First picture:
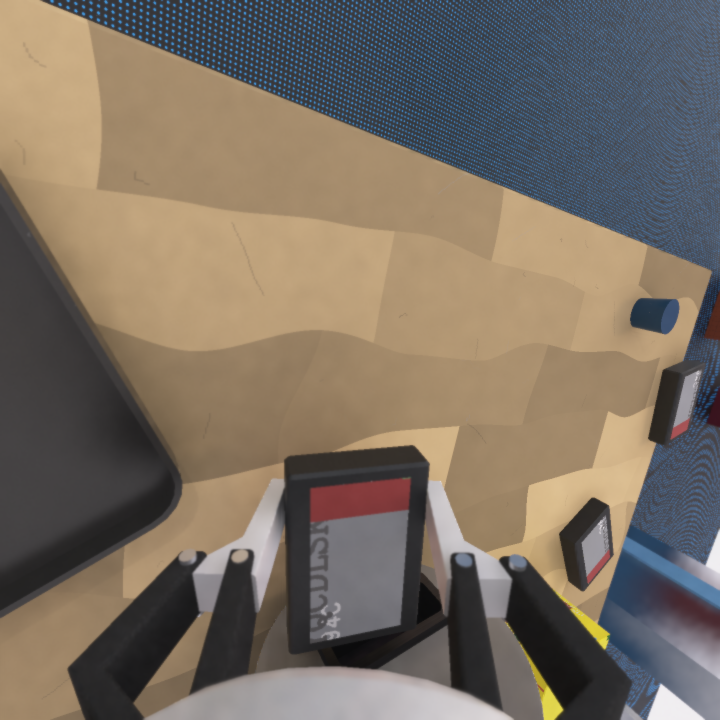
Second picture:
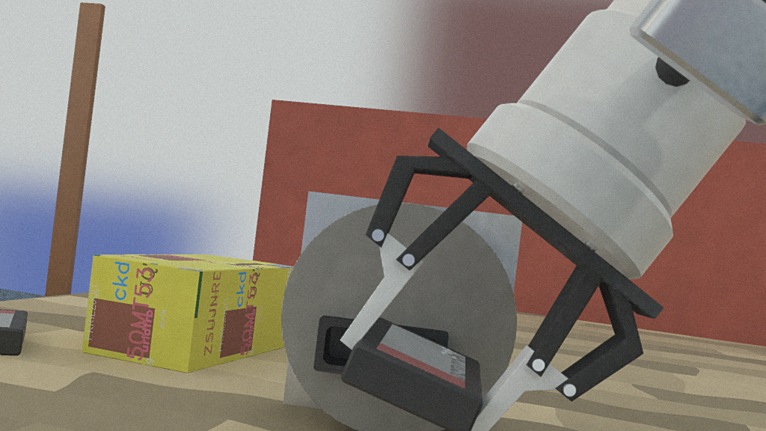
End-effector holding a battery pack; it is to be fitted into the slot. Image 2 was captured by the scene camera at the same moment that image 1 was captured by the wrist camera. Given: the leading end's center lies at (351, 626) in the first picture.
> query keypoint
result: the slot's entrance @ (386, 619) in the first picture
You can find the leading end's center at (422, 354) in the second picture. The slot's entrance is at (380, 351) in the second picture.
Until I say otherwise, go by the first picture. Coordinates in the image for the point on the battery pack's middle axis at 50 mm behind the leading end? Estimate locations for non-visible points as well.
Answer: (355, 520)

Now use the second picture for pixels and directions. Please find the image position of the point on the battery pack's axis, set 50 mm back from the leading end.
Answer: (415, 376)

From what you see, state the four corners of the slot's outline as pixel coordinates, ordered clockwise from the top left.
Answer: (326, 325), (439, 340), (435, 378), (322, 363)

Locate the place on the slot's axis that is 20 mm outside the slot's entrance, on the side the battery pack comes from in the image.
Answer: (377, 358)

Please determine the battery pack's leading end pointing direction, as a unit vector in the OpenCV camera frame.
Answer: [0.11, -0.02, 0.99]

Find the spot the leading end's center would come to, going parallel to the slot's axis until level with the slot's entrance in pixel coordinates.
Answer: (422, 350)

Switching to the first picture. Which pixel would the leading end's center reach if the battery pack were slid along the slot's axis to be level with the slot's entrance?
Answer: (351, 646)

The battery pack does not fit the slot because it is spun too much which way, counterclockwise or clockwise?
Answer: clockwise

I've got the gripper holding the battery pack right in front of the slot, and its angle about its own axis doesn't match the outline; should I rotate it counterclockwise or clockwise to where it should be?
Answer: Rotate it 16.6° counterclockwise.

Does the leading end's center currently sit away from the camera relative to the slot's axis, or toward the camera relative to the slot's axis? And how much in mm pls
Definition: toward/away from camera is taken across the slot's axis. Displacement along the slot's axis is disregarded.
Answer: Toward, 13.6 mm

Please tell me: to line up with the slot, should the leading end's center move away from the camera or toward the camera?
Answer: Away

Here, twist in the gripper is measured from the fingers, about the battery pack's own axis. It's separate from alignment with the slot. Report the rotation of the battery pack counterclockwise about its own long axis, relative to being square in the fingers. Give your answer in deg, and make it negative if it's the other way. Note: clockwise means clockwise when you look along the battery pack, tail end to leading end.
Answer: 15.4

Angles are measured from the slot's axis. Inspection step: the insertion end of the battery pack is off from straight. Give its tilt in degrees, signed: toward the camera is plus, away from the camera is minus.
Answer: 2.4°

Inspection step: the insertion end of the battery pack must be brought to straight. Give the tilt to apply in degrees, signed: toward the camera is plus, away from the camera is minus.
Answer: -2.4°

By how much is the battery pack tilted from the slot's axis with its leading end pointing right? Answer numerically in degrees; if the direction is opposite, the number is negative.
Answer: -0.8

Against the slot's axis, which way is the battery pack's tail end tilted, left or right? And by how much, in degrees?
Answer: Right, 0.8 degrees
